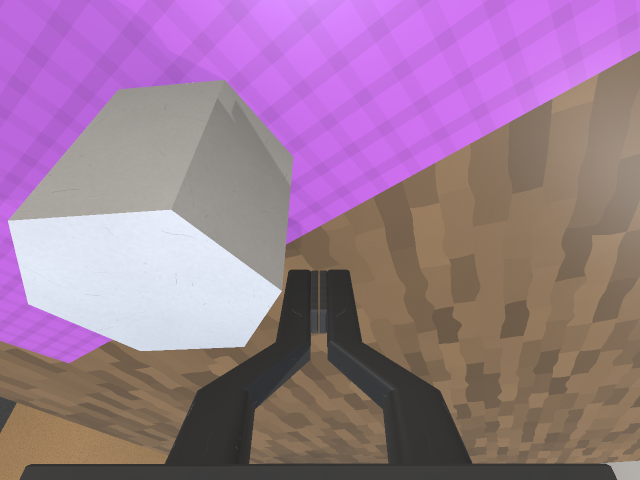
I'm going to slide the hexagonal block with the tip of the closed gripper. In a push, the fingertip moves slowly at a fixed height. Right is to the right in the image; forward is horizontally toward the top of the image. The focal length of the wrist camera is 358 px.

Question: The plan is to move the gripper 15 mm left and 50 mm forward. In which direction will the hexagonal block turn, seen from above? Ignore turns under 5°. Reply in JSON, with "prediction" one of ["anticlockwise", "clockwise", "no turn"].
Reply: {"prediction": "anticlockwise"}

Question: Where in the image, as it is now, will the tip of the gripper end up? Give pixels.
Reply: (243, 140)

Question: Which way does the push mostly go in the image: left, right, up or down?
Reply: up
